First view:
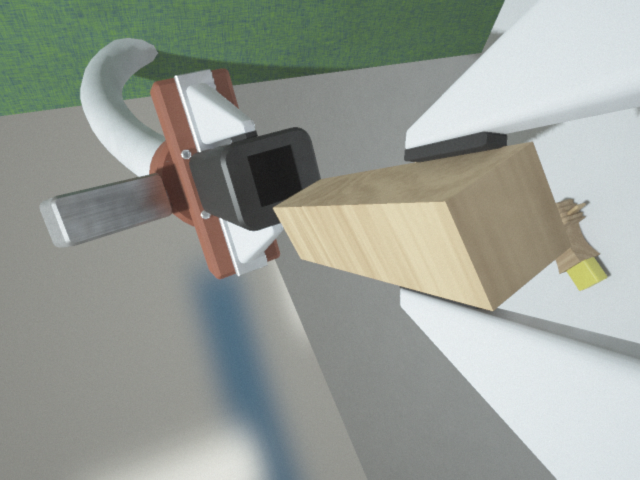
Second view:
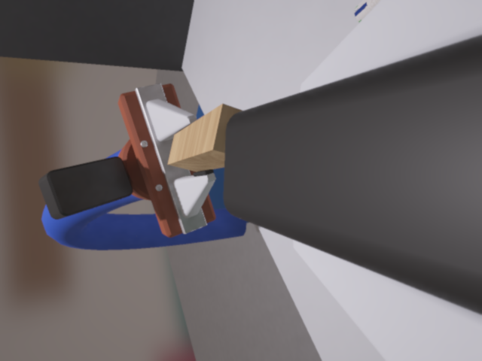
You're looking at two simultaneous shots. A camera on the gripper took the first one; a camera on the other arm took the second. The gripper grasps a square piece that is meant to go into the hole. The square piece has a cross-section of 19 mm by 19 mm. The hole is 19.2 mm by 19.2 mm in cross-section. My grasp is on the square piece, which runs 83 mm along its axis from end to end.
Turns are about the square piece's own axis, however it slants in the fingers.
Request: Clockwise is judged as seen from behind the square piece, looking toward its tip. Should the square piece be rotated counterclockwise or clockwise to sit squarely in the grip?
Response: clockwise
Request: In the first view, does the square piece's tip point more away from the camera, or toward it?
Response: away
